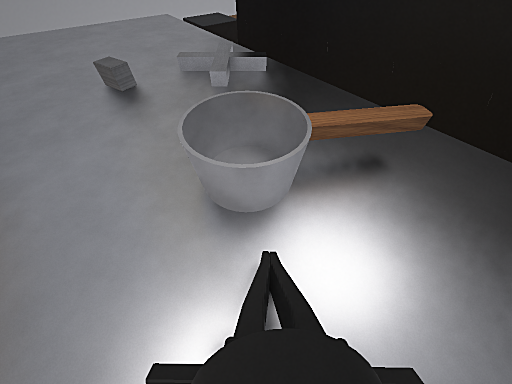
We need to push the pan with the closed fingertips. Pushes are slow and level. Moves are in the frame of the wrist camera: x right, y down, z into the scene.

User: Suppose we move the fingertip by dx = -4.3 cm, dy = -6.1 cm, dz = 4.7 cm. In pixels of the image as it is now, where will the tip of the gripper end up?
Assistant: (222, 186)

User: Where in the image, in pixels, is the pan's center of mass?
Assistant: (255, 154)

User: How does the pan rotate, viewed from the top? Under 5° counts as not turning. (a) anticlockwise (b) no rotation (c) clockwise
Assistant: c
